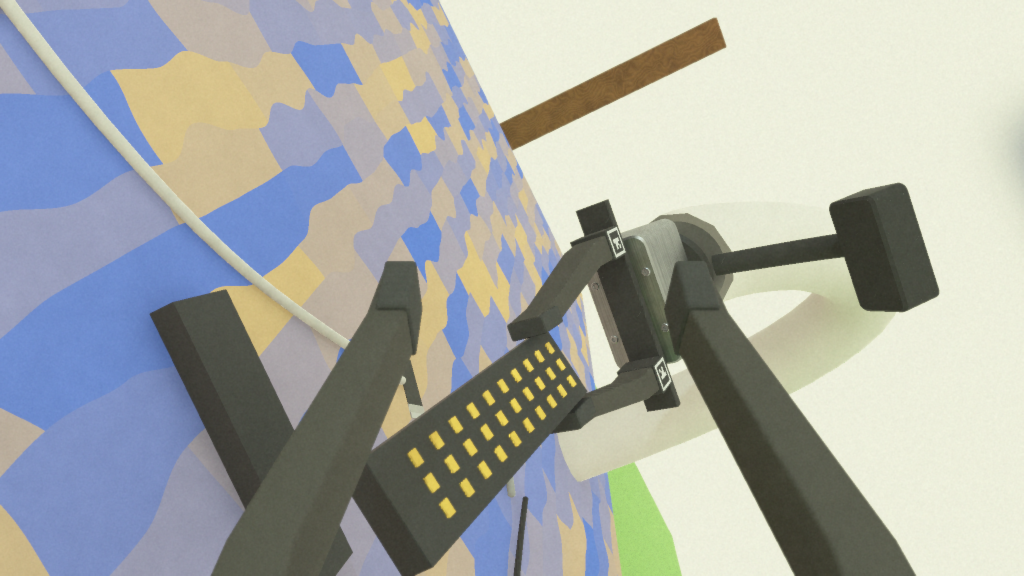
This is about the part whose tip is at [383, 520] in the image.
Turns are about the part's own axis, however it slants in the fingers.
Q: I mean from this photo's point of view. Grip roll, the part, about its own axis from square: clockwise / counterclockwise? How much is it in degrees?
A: 15 degrees counterclockwise

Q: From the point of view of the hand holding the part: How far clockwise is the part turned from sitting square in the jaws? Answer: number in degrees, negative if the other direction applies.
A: 15
